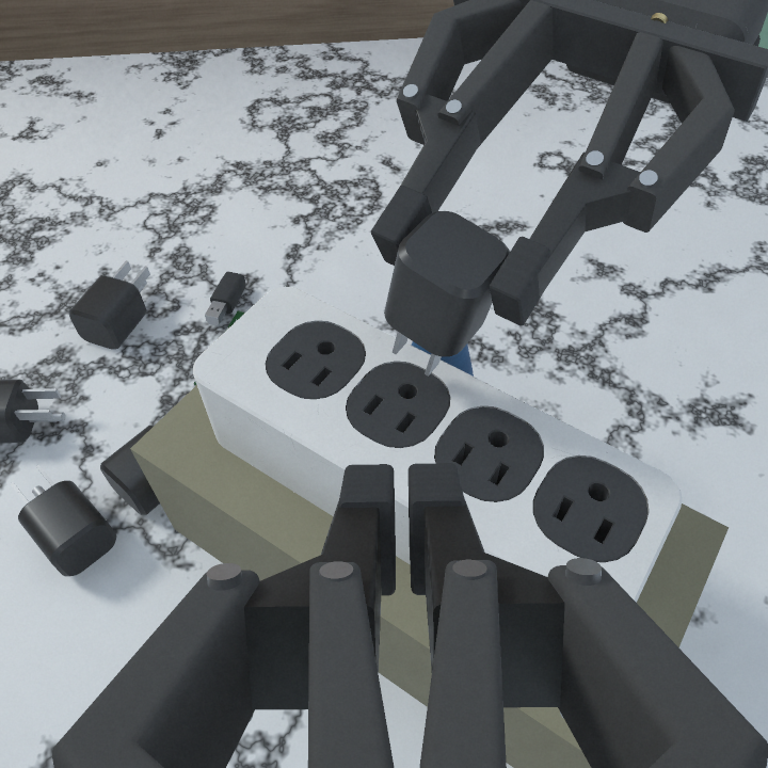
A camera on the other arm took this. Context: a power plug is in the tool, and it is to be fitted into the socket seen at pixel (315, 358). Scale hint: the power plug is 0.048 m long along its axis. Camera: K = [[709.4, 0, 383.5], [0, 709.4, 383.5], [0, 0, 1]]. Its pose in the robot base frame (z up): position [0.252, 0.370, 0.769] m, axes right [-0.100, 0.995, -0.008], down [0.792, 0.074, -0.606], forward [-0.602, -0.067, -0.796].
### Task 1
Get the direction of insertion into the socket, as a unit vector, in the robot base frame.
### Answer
[0.00, 0.00, -1.00]
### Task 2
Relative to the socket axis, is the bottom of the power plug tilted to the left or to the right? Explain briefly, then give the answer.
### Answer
Bottom at (423, 348)
30 mm back along its center line: (442, 290)
If it were straight, that would be at (427, 282)
The difference has a component of 14.4 px to the right
At about 3.42 px/mm, that's 14.4 / 3.42 = 4.2 mm
Its tail end leans asin(4.2 / 30) = 8° that way, so its bottom points to the left
=> Left
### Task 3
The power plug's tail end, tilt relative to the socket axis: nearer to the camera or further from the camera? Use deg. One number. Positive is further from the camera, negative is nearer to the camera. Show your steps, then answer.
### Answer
Bottom at (423, 348)
30 mm back along its center line: (442, 290)
If it were straight, that would be at (427, 282)
The difference has a component of 7.4 px nearer to the camera
At about 2.45 px/mm, that's 7.4 / 2.45 = 3.0 mm
Its tail end leans asin(3.0 / 30) = 6° that way, so its bottom points further from the camera
=> -6
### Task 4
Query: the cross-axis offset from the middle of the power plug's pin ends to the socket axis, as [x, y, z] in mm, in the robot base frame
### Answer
[-1.9, -37.0, 0.0]
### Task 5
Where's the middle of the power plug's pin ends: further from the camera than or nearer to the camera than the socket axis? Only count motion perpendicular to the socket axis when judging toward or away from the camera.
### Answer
Nearer
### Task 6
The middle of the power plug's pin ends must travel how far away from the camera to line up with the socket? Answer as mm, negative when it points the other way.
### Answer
7.2
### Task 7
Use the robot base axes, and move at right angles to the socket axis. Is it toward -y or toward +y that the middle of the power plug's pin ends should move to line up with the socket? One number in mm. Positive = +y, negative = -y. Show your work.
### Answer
Move to the right ≈ -36.3 mm, along [-0.14, 0.99, 0.00]
Move further from the camera ≈ 7.2 mm, along [-0.99, -0.14, 0.00]
y: -36.3 × 0.99 + 7.2 × -0.14 = -36.9 mm
=> -36.9
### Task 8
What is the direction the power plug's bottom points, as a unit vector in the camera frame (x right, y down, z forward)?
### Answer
[-0.14, 0.52, 0.84]
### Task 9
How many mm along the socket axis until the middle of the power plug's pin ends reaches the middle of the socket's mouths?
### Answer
11.3 mm
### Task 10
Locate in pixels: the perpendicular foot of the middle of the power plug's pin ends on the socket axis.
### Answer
(312, 336)
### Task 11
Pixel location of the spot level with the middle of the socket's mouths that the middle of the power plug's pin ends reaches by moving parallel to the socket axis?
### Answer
(422, 370)
